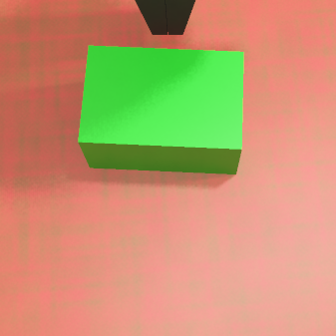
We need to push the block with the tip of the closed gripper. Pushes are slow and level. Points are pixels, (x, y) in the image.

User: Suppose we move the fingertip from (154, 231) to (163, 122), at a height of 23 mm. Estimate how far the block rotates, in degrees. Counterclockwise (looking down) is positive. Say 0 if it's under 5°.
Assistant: 0
